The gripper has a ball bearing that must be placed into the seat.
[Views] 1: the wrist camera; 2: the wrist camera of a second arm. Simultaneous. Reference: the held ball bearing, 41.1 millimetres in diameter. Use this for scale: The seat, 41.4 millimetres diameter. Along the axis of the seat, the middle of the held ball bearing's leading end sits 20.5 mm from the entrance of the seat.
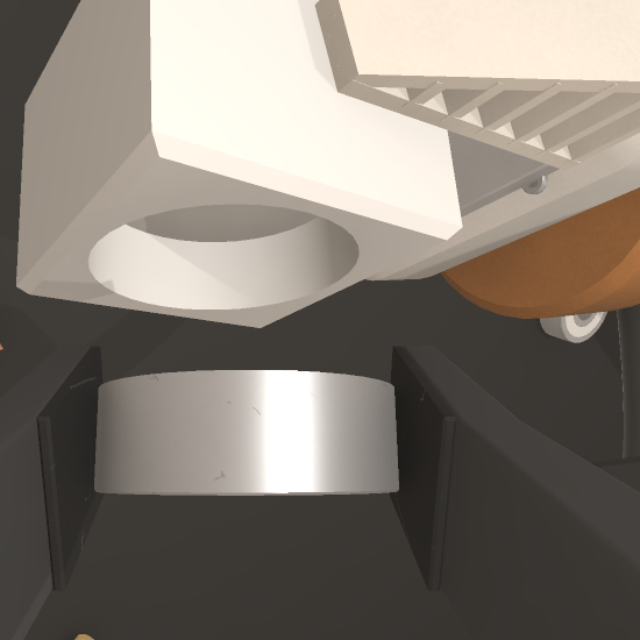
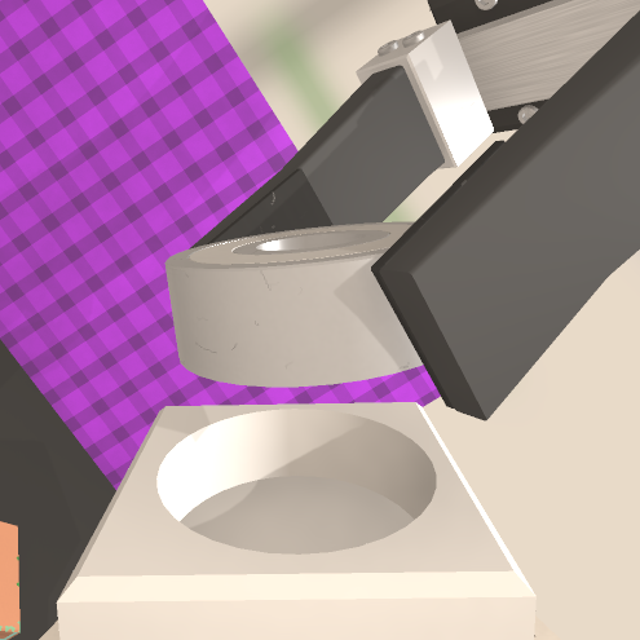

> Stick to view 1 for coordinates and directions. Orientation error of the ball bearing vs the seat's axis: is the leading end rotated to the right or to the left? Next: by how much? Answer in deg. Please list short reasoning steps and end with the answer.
Leading end at (246, 392)
10 mm back along its center line: (246, 463)
If it were straight, that would be at (250, 463)
The difference has a component of 3.7 px to the left
At about 7.22 px/mm, that's 3.7 / 7.22 = 0.5 mm
Its tail end leans asin(0.5 / 10) = 3° that way, so its leading end points to the right
=> 3° right
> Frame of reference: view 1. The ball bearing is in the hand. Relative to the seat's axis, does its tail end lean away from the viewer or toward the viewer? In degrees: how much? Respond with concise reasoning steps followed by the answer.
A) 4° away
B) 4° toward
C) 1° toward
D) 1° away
If it were straight, the ball bearing would be seen about 79° from end-on
It's seen about 83° from end-on
Its tail end leans 83 - 79 = 4° away from the viewer, so its leading end points toward the viewer
=> A
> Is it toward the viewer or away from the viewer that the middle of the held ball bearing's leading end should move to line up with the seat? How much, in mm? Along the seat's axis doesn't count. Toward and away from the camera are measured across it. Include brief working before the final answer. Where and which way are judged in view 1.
View 1: leading end at (246, 392), seat at (224, 267)
View 2: leading end at (320, 333), seat at (295, 464)
Let g be the gap along the axis, d the offset away from view 1's camera, and s the offset to the right in view 1
s ≈ 2.3 mm
In view 1 it looks 17.8 mm out along the axis: 0.93 g + 0.38 d = 17.8
In view 2 it looks 4.0 mm across the axis (right is positive): -0.83 d + 0.56 s = 4.0
Solving: g = 20.5 mm, d = -3.3 mm
=> 3.3 mm away
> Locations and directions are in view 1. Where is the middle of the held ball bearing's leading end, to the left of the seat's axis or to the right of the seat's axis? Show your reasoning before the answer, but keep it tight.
Leading end at (246, 392), seat at (224, 267)
Gap along the axis ≈ 20.5 mm
Pushed straight in, it lands at (239, 258)
Its miss has a component of 15.0 px to the right
Scale that way ≈ 6.53 px/mm
Offset = 15.0 / 6.53 = 2.3 mm
=> right
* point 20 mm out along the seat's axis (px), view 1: (230, 393)
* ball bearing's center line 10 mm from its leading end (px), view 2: (312, 266)
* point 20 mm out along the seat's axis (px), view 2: (293, 337)
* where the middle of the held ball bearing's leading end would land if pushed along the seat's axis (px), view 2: (321, 464)
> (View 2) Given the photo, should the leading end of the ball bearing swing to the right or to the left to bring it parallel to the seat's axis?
left
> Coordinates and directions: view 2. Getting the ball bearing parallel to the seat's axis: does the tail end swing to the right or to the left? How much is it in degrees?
5° right
